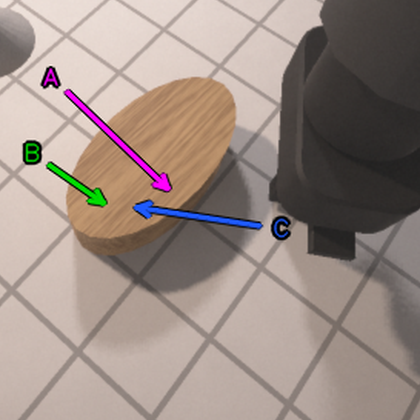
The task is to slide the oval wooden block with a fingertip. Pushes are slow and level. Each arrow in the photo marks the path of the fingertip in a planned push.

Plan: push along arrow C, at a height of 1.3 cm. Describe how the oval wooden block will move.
It slides, and turns clockwise by about 30° (seen from above).

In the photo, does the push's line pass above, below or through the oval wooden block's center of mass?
Below it

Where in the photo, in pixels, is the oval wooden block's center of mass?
(153, 164)

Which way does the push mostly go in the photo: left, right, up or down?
left

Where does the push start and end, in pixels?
From (259, 225) to (137, 207)
